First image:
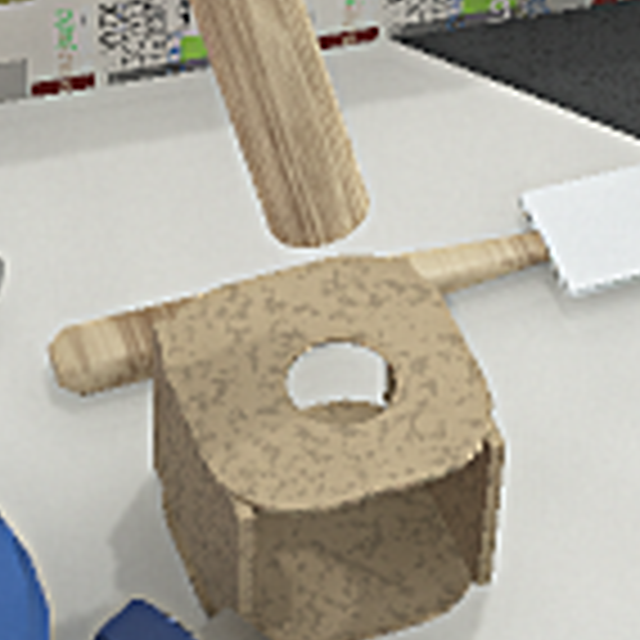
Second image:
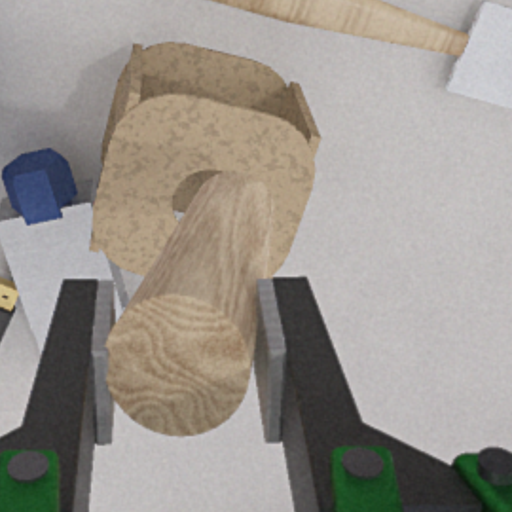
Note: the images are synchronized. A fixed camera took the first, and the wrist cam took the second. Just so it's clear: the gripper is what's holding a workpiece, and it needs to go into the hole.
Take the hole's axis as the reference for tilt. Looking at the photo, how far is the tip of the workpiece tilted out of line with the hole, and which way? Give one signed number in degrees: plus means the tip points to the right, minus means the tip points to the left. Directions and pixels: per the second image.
6°
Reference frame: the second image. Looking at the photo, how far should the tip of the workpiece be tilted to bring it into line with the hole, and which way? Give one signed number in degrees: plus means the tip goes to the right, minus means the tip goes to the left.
-6°
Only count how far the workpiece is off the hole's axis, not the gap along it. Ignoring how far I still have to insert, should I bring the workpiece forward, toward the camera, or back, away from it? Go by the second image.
I should bring it back.
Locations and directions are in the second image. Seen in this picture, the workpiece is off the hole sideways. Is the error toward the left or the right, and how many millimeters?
Toward the right, 6.1 mm
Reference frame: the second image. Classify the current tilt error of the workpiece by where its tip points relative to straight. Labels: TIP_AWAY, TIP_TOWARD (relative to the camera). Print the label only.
TIP_AWAY
